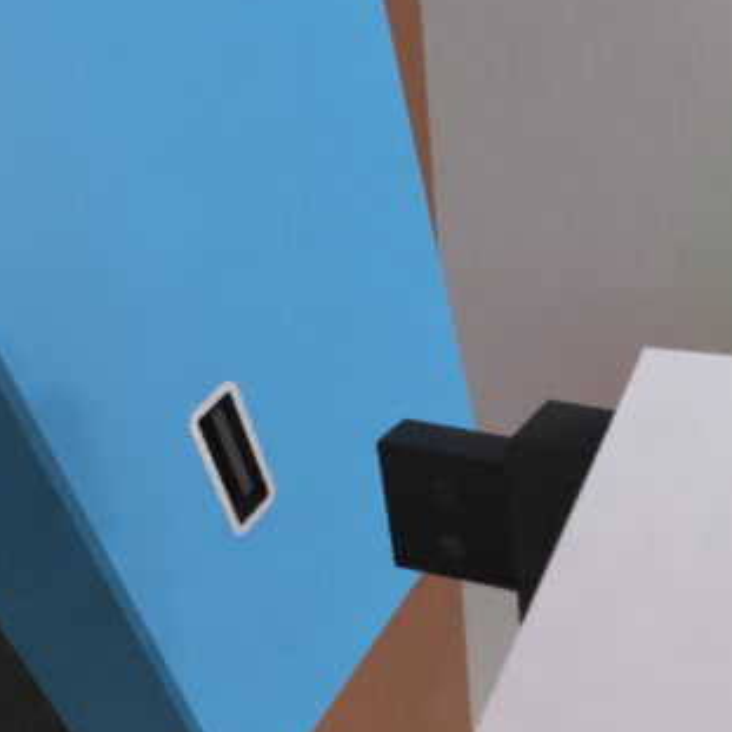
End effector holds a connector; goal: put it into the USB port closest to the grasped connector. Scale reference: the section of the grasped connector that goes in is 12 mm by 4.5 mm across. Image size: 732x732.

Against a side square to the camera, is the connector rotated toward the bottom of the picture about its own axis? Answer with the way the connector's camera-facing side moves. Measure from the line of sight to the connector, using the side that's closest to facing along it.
yes

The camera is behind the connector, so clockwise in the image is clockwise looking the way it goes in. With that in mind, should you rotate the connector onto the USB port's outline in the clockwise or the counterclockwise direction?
Rotate it in the counterclockwise direction.

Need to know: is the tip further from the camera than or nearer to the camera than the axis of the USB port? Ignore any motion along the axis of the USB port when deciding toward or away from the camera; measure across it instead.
nearer

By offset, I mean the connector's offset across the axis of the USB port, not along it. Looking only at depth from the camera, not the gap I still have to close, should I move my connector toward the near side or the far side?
Toward the far side.

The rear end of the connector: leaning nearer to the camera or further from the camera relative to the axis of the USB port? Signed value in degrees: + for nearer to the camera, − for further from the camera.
0.0

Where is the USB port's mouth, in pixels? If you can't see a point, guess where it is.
(234, 459)

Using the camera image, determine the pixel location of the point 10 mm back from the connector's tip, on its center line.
(509, 514)

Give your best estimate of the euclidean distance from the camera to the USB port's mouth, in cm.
11.7 cm

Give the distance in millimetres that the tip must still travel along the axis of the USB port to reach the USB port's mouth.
20.5 mm

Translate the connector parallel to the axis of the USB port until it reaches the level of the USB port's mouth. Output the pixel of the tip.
(184, 452)

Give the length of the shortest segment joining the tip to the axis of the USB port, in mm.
6.8
